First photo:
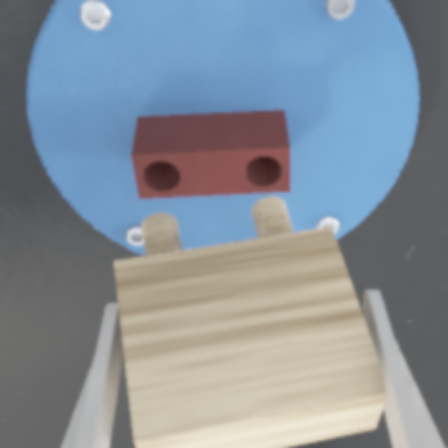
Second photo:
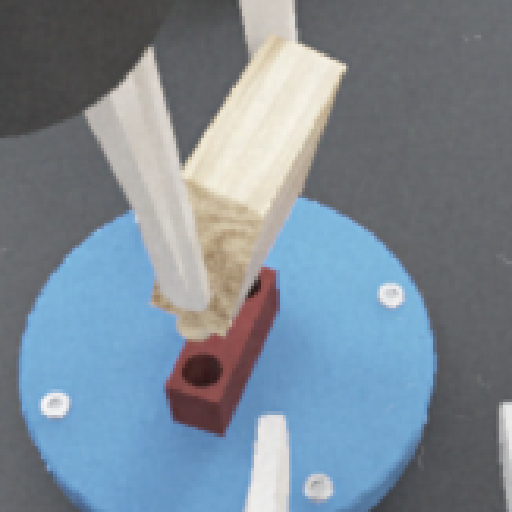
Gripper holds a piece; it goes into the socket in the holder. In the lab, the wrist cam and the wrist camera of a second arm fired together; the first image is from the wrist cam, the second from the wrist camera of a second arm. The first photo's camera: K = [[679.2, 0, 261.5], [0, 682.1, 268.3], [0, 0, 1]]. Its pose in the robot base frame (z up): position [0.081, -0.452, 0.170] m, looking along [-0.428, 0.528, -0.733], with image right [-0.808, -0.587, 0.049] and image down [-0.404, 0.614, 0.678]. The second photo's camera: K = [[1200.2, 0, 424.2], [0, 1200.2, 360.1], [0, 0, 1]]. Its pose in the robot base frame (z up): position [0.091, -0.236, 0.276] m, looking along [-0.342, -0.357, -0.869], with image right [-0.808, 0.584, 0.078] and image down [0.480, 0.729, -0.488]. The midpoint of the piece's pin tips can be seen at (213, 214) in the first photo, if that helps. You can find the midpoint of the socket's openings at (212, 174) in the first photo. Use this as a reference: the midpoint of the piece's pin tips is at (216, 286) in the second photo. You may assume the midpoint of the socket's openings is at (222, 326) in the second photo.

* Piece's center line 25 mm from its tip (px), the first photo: (234, 305)
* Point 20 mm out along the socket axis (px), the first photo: (212, 225)
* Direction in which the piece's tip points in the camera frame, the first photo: [-0.21, -0.79, 0.57]
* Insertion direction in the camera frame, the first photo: [-0.05, -0.68, 0.73]
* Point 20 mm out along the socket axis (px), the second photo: (216, 279)
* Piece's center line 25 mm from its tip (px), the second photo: (238, 214)
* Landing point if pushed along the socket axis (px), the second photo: (221, 324)
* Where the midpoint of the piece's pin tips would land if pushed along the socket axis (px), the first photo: (214, 172)
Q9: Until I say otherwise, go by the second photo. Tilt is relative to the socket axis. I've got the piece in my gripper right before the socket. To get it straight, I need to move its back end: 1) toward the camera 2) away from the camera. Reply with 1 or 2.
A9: 1
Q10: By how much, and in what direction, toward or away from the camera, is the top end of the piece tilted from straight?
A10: 3° away from the camera
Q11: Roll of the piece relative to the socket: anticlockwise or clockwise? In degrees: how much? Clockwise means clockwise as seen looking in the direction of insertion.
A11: 1 deg clockwise
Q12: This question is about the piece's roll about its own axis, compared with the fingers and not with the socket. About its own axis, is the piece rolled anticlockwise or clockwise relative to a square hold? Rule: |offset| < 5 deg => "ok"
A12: ok
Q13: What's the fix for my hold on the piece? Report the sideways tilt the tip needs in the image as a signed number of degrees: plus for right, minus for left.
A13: 15°
